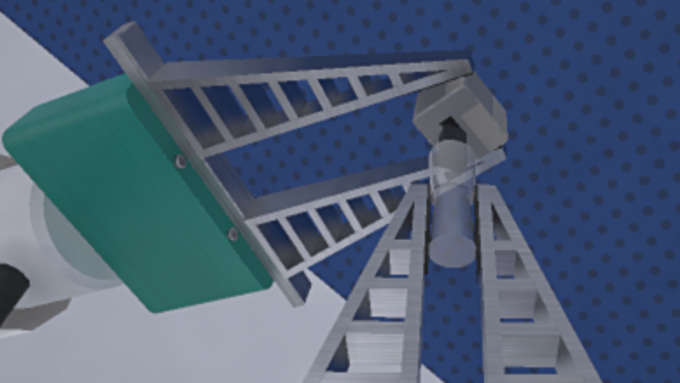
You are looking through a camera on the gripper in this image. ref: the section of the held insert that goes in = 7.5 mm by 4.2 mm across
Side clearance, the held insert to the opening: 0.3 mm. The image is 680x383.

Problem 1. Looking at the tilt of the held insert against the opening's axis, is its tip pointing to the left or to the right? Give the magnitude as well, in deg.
3° left

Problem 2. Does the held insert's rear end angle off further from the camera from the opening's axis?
yes

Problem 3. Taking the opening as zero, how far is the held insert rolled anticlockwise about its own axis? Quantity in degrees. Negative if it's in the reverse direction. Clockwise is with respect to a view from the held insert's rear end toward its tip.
32

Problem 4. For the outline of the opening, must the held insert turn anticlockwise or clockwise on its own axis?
clockwise

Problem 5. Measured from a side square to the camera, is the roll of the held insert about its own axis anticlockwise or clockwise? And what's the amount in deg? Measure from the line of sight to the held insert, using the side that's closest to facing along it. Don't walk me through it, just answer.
21° clockwise

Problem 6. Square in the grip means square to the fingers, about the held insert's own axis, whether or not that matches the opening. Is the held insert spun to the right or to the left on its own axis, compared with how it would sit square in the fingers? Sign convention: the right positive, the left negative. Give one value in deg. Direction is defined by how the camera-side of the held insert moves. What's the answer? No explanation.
21

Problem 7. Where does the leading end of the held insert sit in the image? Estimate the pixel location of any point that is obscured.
(452, 129)

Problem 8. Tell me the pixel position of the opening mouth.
(452, 128)

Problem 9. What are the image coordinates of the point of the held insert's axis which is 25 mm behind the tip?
(452, 178)

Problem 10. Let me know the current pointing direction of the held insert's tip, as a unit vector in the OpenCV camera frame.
[0.02, -0.61, 0.79]

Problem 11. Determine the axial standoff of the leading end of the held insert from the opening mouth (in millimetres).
0.4

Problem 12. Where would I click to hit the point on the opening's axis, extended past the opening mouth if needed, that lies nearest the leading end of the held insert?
(452, 129)

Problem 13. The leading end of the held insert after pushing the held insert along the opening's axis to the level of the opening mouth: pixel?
(452, 128)

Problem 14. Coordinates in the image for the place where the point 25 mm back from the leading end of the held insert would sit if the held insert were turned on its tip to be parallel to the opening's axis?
(448, 173)

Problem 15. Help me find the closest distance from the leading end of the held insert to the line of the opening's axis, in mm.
0.1
